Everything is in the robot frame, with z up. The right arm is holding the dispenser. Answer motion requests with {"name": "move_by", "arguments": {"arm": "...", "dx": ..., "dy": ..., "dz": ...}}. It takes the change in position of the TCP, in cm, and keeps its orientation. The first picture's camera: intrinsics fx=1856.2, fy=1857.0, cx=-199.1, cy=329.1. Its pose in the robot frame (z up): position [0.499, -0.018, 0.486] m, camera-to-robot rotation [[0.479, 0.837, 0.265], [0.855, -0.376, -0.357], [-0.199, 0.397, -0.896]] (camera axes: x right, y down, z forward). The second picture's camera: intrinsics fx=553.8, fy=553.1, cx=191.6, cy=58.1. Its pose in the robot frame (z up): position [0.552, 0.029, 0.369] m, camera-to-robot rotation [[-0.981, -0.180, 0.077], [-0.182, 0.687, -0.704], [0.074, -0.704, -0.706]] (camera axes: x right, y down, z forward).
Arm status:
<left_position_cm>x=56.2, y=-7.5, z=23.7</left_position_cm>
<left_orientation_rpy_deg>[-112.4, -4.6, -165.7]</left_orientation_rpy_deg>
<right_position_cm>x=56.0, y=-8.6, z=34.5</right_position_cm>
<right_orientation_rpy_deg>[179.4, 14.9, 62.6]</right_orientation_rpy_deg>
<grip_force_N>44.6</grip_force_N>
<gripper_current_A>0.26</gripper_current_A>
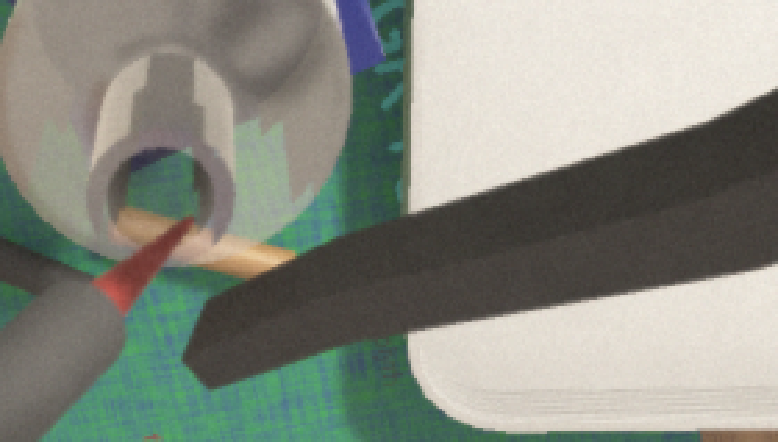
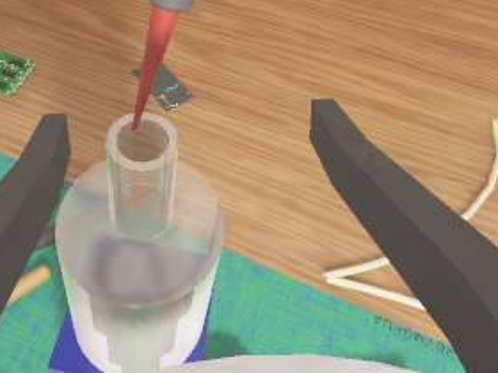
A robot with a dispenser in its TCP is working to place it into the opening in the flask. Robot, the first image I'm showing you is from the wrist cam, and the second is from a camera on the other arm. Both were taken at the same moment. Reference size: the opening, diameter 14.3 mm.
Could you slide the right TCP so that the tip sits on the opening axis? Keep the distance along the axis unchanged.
{"name": "move_by", "arguments": {"arm": "right", "dx": -0.1, "dy": -0.4, "dz": 0.0}}

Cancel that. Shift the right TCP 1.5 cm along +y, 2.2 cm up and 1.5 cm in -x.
{"name": "move_by", "arguments": {"arm": "right", "dx": -1.5, "dy": 1.5, "dz": 2.2}}

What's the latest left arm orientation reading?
[-112.4, -4.6, -165.7]
